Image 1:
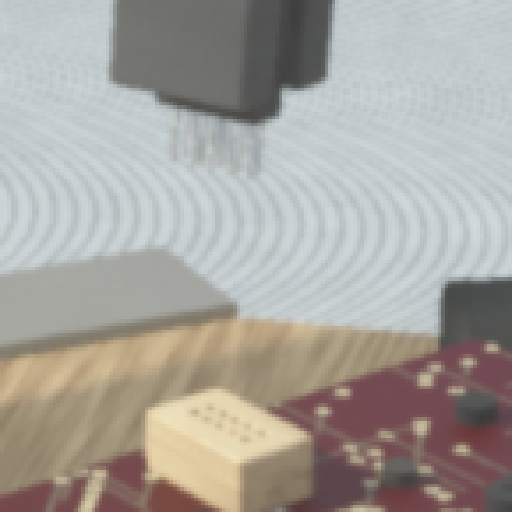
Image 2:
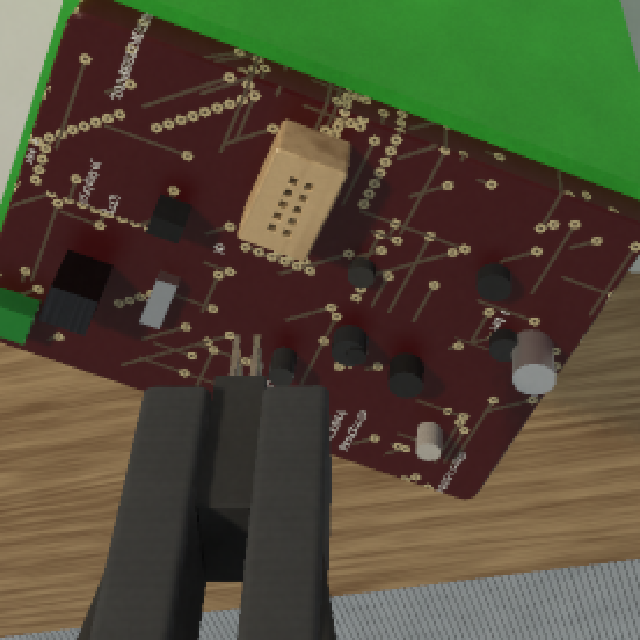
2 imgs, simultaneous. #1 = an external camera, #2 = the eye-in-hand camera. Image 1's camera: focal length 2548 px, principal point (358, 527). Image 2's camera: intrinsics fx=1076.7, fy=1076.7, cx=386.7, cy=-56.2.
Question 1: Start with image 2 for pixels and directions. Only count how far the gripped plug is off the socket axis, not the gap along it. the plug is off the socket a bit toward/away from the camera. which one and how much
toward, 1.9 mm

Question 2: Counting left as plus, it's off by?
0.6 mm

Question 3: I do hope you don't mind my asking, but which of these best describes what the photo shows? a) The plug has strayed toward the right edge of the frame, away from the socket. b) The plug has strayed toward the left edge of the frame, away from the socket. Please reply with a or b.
b

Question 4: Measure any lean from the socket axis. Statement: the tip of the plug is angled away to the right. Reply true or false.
false

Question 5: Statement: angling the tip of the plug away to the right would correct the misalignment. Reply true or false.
true

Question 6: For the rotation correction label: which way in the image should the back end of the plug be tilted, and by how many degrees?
Left, 5°

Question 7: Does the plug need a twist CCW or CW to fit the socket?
It needs a 22° twist CW.

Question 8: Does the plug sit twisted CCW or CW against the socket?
It sits twisted 22° CCW.
